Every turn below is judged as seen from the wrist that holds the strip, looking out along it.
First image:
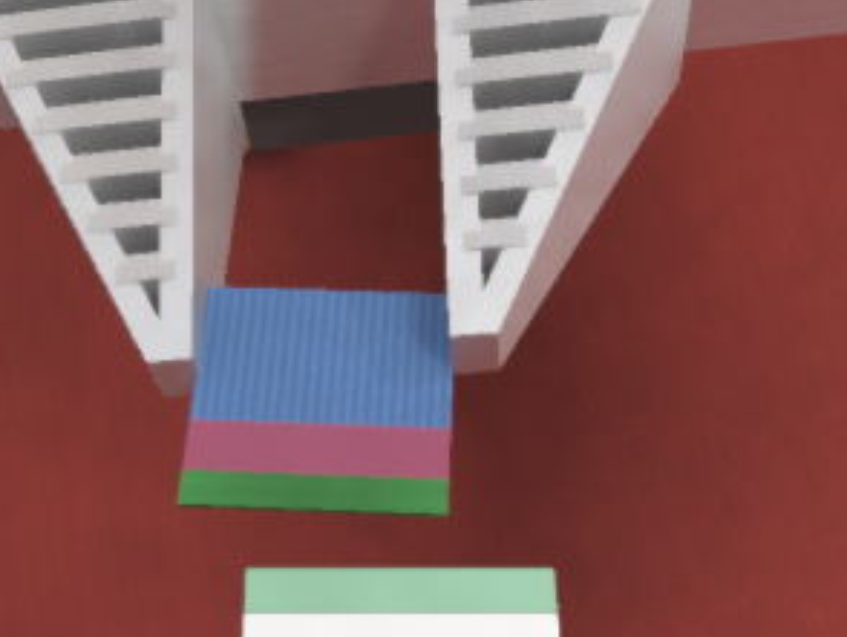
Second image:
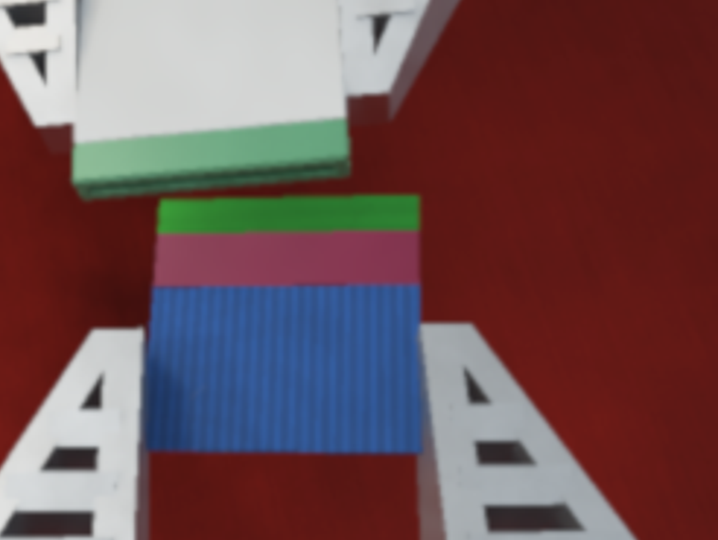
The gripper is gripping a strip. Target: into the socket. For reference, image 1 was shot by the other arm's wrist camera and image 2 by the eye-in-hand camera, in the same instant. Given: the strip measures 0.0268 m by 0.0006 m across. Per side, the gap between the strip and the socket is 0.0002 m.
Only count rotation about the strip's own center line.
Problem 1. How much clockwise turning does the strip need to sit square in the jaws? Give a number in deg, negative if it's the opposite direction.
6
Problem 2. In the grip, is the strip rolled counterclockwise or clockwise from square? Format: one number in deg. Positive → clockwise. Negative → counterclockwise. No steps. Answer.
-6
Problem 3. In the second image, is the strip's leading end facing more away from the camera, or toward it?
away
